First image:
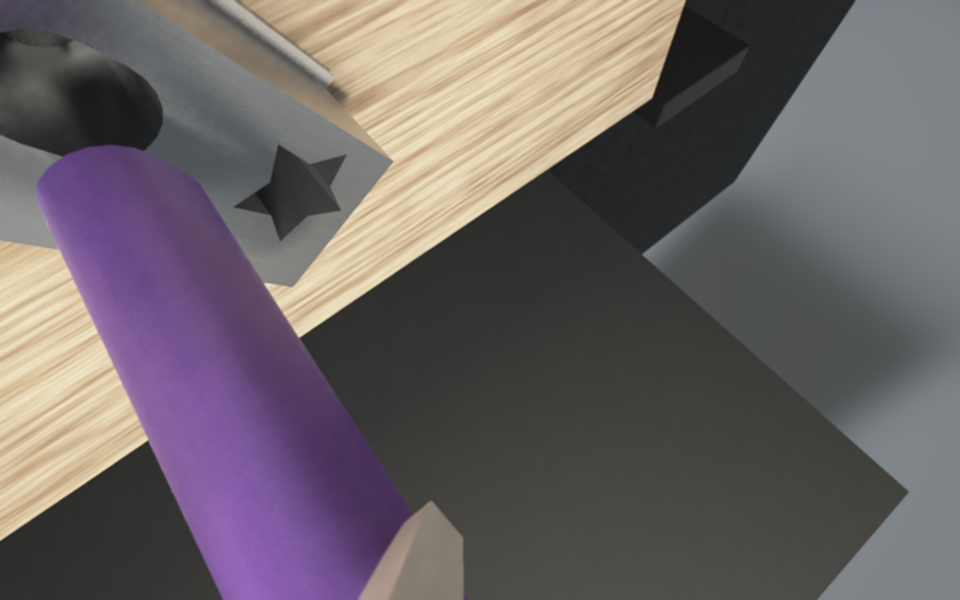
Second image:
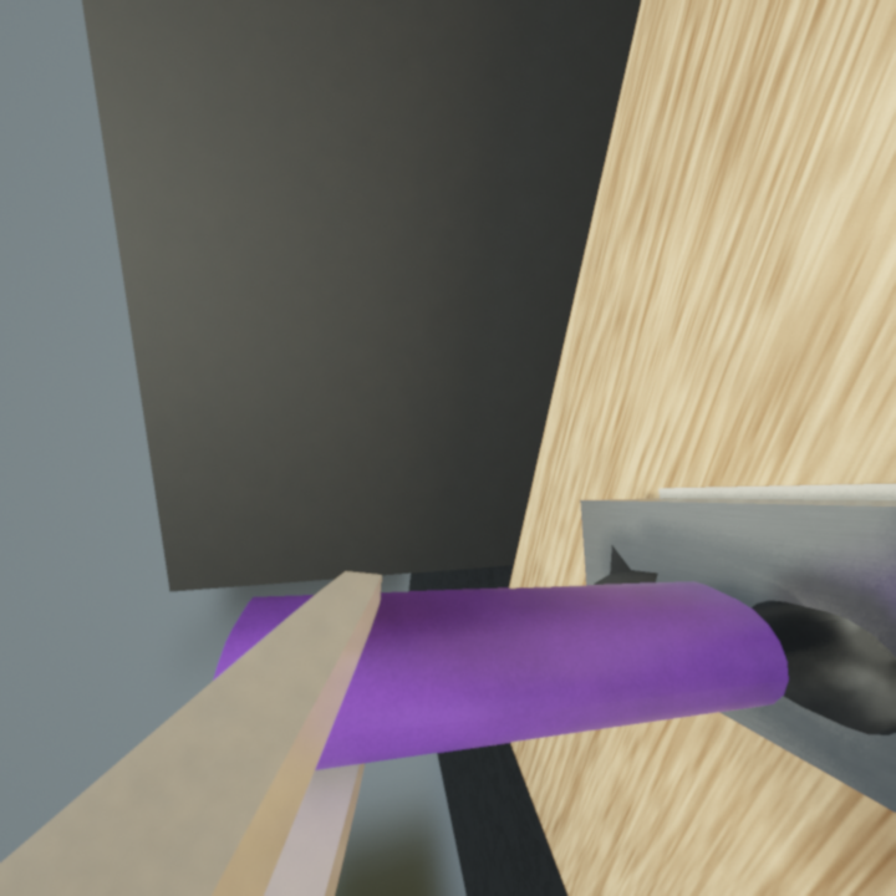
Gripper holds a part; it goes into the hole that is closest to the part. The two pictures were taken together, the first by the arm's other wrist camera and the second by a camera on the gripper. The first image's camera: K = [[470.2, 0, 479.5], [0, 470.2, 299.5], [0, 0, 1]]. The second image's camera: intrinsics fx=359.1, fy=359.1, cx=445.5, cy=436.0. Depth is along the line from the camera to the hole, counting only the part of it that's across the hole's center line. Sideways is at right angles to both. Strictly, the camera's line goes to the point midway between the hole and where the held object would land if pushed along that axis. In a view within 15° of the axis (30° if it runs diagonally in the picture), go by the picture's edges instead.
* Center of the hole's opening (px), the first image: (74, 104)
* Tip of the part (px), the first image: (131, 201)
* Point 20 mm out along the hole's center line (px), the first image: (101, 153)
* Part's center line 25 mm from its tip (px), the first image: (174, 277)
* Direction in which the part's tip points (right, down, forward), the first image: [-0.61, -0.73, 0.31]
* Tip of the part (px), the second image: (717, 637)
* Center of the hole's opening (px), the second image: (813, 660)
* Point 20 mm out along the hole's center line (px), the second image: (764, 671)
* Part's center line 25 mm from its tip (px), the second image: (644, 643)
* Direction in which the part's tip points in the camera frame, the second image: [0.97, 0.07, 0.23]
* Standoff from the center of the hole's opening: 0.026 m
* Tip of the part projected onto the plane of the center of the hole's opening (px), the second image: (780, 626)
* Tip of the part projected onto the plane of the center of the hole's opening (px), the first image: (96, 139)
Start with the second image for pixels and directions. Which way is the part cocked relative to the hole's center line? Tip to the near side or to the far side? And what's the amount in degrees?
Near side, 1.1°
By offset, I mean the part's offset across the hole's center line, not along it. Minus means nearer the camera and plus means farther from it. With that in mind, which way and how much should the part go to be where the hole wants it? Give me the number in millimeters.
-3 mm
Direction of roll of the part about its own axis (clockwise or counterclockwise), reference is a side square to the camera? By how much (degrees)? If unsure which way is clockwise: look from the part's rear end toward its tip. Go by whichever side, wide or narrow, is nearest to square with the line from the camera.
Clockwise, 34.2°
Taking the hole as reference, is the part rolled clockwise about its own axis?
Yes
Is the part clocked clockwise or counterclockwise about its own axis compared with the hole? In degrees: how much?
Clockwise, 11.4°
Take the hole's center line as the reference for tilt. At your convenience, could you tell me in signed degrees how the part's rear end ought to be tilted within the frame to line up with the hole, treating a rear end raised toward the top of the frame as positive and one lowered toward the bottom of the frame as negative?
-3.4°
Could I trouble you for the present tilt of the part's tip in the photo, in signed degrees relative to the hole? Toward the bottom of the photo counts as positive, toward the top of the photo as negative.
+3.4°
